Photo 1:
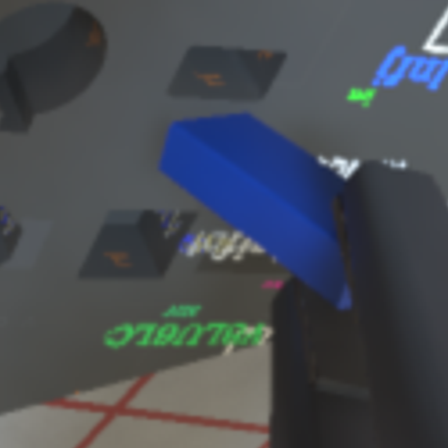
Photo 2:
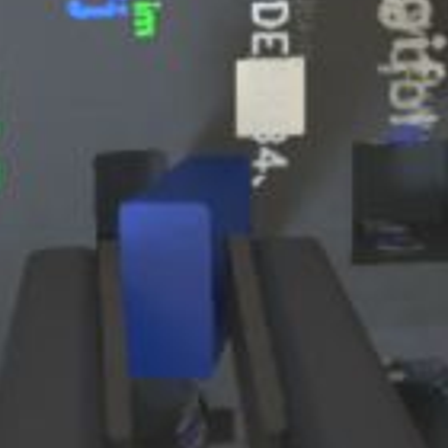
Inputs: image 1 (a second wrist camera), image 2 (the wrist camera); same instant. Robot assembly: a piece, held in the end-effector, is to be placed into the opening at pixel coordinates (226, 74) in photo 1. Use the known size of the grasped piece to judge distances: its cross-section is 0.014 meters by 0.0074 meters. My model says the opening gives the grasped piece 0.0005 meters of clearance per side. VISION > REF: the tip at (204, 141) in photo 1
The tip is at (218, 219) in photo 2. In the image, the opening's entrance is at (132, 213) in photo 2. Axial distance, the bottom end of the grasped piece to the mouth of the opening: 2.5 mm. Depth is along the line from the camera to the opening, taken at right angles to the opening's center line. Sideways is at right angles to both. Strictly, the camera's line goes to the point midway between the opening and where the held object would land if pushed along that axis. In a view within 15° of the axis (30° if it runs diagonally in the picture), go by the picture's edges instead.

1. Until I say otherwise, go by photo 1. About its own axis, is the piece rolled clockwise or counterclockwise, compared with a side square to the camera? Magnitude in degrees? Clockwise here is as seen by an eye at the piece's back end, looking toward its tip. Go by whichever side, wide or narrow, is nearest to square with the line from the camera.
31 degrees counterclockwise
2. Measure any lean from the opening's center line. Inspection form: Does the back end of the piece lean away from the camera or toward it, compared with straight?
The back end leans 2° toward the camera.
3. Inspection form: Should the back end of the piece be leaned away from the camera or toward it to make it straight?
The back end should be leaned 2° away from the camera.
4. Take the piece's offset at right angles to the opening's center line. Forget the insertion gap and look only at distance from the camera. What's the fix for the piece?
Move it toward the camera.
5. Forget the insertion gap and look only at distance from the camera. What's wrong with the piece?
Too far from the camera.
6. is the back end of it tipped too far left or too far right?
right
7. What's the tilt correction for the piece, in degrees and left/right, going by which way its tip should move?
20° right
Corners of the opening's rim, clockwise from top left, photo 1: (189, 44), (289, 52), (261, 102), (164, 96)
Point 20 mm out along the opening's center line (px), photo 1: (287, 180)
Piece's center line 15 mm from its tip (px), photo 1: (278, 194)
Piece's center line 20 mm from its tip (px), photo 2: (191, 255)
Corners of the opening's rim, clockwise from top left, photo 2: (93, 151), (168, 148), (170, 274), (97, 277)
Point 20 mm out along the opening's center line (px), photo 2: (145, 294)
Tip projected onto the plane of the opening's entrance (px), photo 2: (214, 210)
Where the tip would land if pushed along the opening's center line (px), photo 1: (197, 129)
